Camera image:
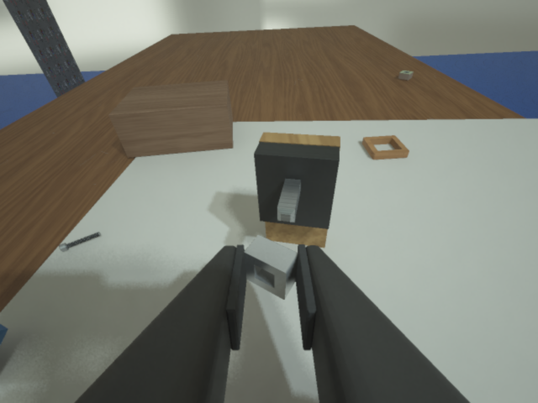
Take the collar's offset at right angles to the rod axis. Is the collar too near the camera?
No
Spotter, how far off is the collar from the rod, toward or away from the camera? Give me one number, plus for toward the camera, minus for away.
-2.5 mm
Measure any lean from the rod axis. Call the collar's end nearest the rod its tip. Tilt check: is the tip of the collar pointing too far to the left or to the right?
right
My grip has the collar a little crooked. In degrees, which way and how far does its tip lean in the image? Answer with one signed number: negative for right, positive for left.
-19°
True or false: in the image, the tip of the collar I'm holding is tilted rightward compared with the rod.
True
